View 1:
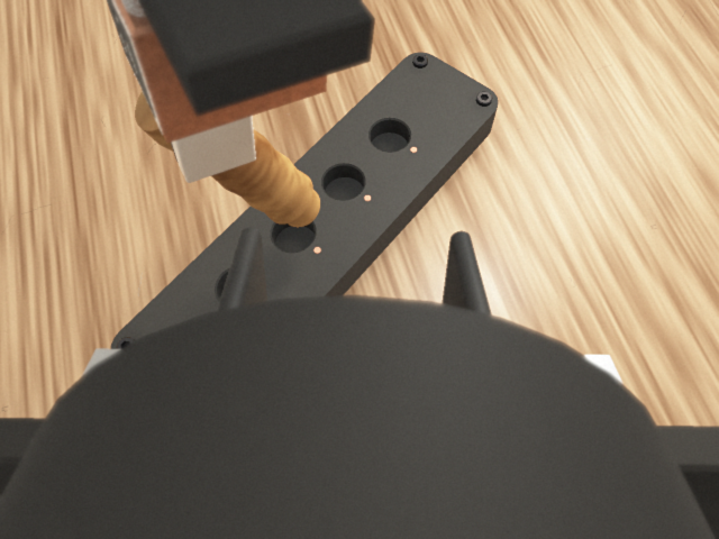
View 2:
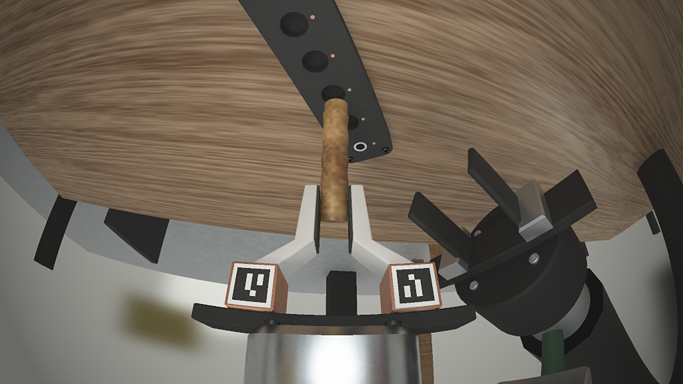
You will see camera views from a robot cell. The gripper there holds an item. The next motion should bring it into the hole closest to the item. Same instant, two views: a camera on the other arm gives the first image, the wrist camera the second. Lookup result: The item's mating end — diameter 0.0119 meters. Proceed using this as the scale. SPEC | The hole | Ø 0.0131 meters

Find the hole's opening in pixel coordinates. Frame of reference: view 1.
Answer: [293, 232]

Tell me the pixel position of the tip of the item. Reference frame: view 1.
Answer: [301, 207]

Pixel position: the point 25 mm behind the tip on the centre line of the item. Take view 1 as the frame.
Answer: [256, 171]

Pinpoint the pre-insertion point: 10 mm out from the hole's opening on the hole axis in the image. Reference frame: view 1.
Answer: [288, 215]

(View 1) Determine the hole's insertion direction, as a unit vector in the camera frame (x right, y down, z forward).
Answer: [0.02, 0.42, 0.91]

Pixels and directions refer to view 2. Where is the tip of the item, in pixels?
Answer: [336, 104]

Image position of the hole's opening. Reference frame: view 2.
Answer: [333, 95]

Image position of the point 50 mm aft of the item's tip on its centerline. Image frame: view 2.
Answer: [334, 200]

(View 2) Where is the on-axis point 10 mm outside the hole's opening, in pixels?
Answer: [332, 105]

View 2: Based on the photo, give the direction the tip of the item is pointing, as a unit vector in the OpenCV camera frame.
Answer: [0.02, -0.98, 0.22]

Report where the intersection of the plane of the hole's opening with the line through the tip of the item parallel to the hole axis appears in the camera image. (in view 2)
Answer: [336, 89]

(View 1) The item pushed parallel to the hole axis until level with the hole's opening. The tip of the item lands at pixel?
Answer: [307, 231]

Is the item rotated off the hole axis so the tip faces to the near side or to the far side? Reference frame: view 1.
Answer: far side

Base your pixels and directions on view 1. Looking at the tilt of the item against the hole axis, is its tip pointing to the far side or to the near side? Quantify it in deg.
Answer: far side, 4.2°

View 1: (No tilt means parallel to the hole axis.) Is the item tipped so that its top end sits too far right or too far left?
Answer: left

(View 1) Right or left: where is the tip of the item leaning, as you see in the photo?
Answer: right

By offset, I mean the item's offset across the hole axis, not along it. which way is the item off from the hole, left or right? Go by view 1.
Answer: right

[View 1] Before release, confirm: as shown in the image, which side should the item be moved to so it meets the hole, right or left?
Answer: Left
